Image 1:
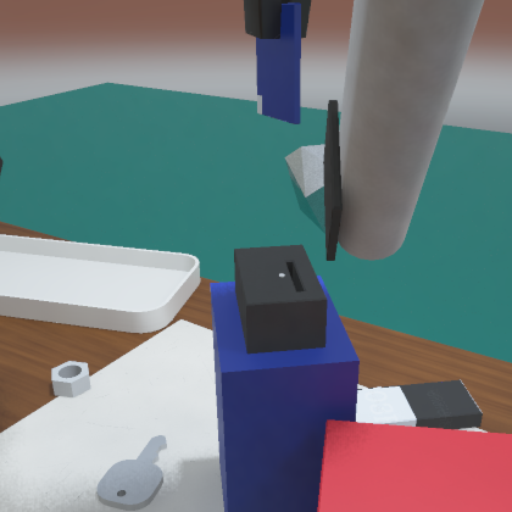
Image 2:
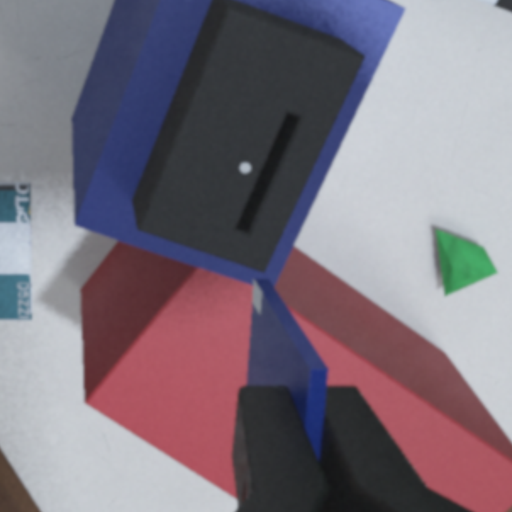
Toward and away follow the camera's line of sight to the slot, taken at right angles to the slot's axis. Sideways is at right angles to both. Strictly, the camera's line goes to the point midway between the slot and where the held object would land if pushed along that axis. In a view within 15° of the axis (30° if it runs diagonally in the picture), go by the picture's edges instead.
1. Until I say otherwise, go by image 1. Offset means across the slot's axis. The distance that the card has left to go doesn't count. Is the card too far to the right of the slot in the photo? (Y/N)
N

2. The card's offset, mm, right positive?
-5.7 mm

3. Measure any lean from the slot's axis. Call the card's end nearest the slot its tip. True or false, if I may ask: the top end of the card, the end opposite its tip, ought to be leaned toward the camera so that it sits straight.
True

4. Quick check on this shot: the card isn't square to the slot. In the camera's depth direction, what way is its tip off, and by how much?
Toward the camera, 4°

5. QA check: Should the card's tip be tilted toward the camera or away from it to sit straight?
The tip should be tilted 4° away from the camera.

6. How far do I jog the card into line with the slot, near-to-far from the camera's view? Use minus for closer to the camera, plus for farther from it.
+13.7 mm

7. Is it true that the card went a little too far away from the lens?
No
